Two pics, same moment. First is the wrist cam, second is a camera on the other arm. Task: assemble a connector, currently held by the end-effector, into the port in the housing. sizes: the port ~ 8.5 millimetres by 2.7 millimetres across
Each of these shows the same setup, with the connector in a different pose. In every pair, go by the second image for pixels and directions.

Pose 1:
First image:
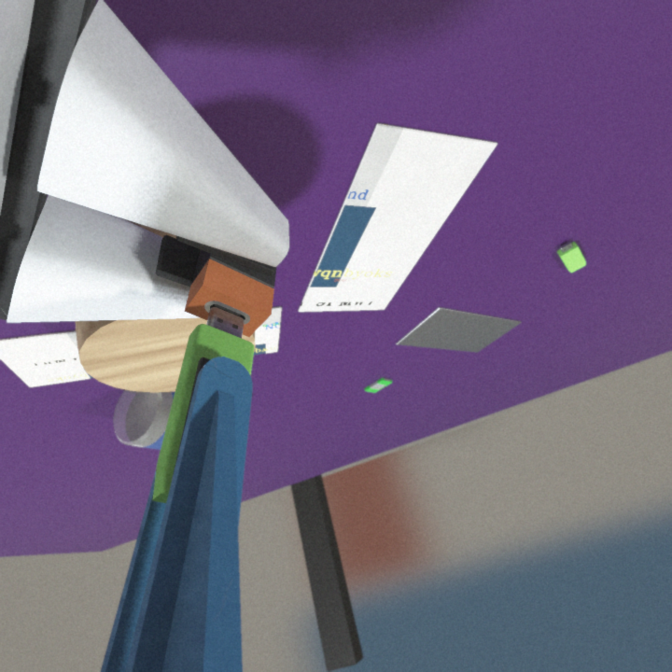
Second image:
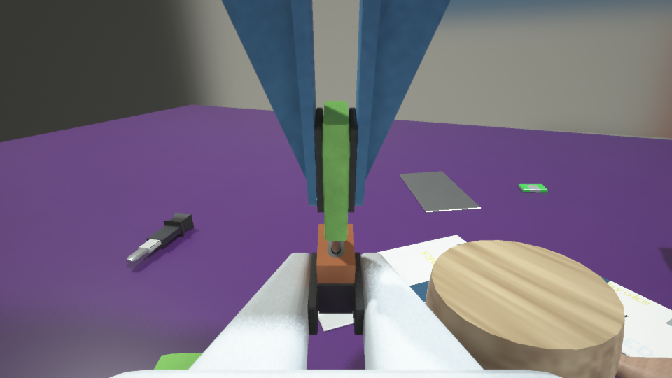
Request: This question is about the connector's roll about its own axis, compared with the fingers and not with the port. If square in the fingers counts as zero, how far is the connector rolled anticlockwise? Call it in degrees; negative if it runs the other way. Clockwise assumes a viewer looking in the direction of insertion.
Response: 0
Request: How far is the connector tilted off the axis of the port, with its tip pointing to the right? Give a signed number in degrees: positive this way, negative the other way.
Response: 0
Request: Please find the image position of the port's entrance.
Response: (336, 243)
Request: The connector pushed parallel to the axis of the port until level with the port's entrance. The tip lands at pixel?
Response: (335, 243)

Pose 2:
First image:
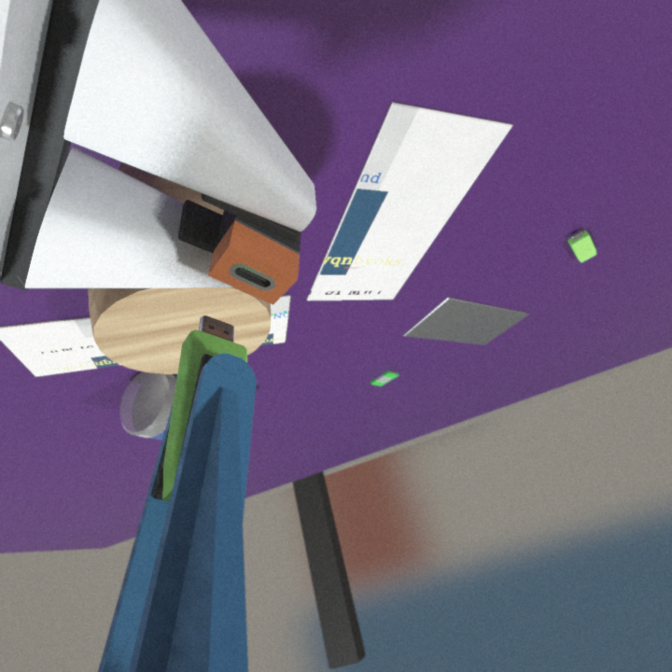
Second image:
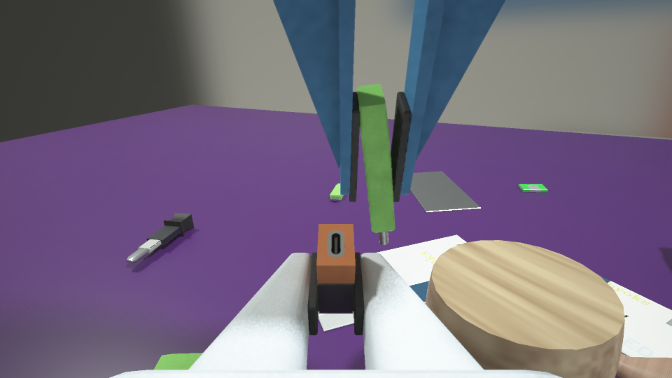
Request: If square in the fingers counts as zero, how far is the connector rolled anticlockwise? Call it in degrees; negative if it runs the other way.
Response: 0
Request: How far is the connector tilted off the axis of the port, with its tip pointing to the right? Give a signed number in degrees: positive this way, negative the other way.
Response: 8
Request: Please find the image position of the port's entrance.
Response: (336, 243)
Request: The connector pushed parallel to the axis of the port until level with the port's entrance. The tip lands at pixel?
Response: (381, 247)

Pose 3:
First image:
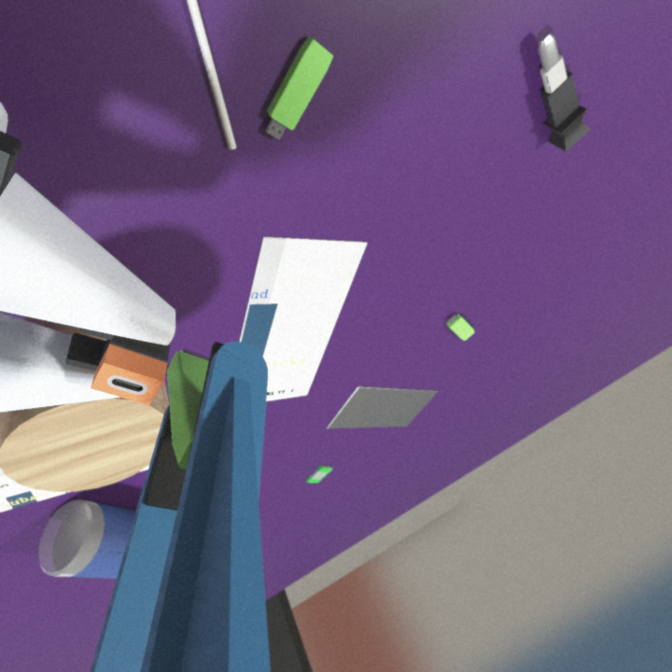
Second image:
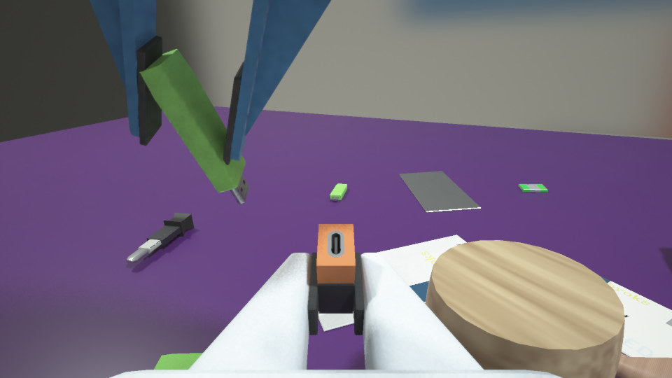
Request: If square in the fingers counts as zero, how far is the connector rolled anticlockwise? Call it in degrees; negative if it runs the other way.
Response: 0
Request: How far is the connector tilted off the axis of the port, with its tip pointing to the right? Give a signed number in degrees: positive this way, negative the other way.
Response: 18
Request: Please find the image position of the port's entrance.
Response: (336, 243)
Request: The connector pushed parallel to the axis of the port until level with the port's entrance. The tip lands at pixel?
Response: (249, 223)

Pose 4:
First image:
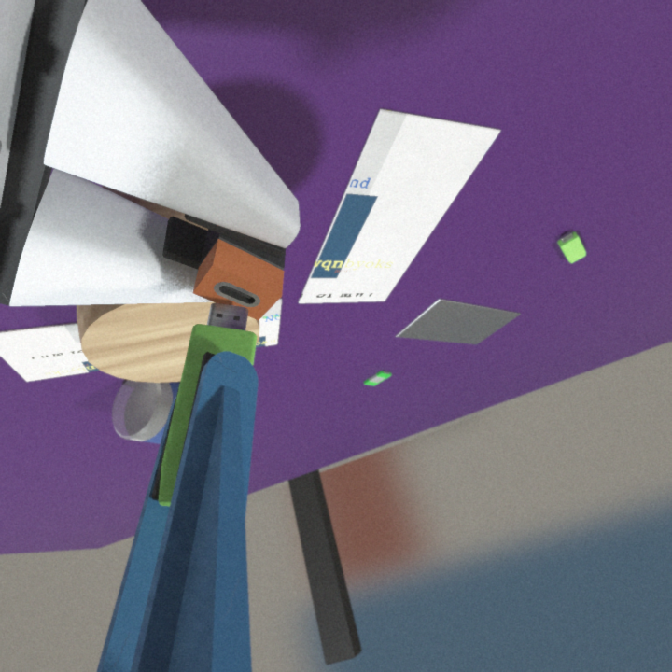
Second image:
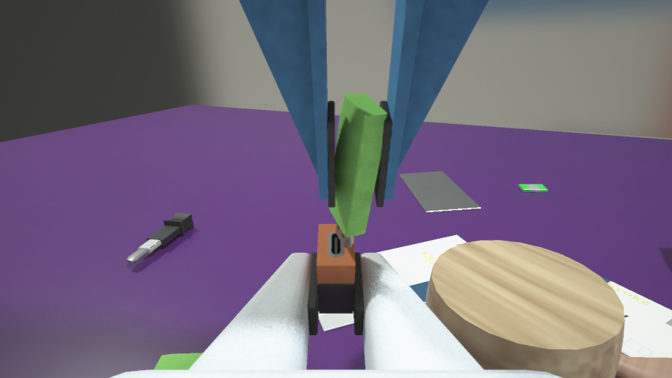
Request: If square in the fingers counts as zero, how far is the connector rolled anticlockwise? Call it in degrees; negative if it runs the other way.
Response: 22
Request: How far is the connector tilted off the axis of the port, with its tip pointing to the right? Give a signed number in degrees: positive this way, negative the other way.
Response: -6
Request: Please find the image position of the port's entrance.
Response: (336, 243)
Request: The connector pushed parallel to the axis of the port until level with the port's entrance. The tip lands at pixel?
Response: (343, 244)

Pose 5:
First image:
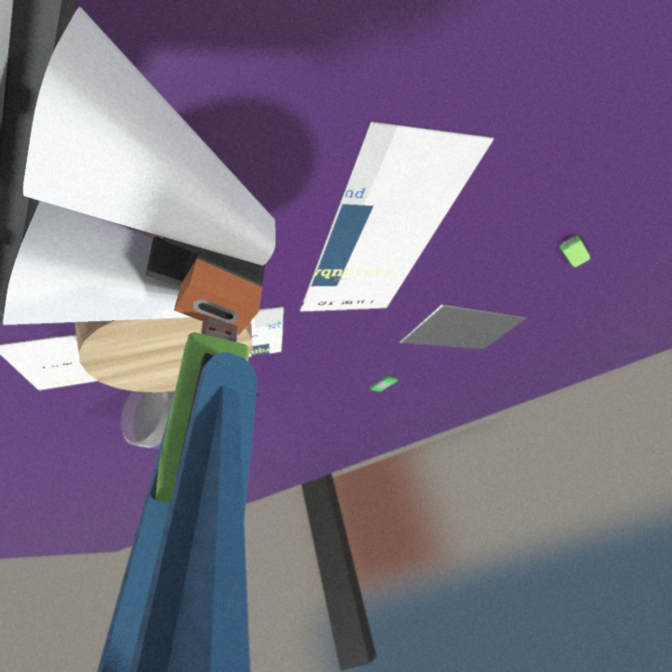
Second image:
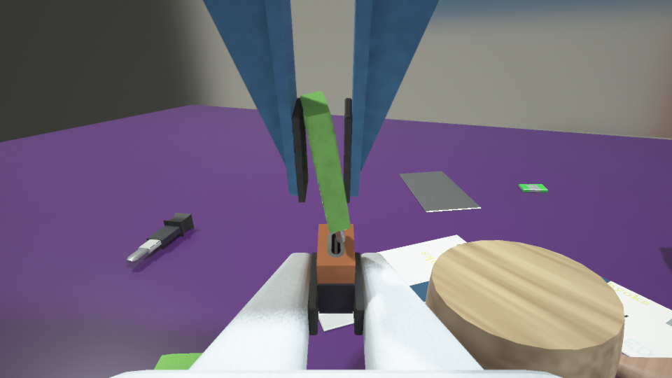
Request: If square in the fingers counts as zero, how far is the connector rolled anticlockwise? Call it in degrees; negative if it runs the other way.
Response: 12
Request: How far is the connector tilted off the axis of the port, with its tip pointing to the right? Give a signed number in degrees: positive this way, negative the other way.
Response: 8
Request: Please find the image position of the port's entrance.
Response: (336, 243)
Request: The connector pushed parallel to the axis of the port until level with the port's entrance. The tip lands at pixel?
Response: (339, 238)

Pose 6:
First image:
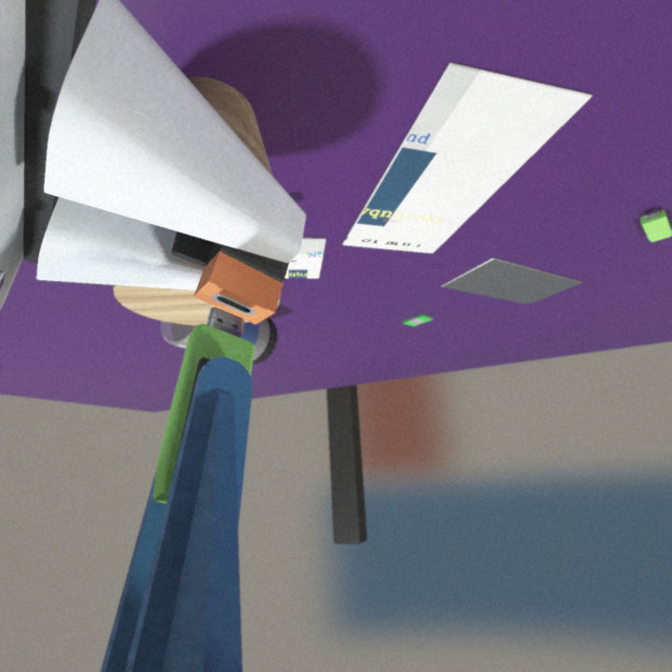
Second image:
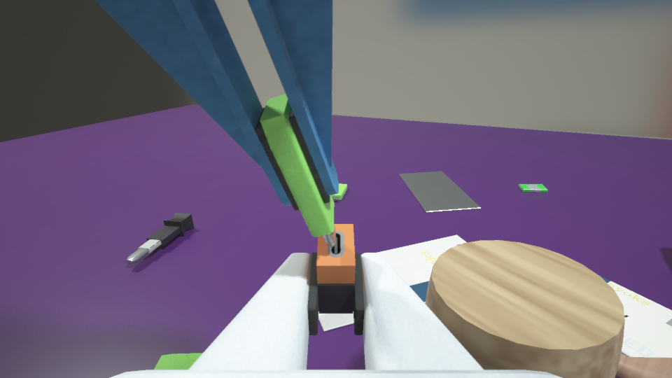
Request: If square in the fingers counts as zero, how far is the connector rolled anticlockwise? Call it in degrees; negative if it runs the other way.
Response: 0
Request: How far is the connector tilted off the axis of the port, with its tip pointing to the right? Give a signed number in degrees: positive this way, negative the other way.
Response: 17
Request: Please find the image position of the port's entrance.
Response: (336, 243)
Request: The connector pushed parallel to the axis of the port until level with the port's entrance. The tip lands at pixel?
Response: (331, 246)
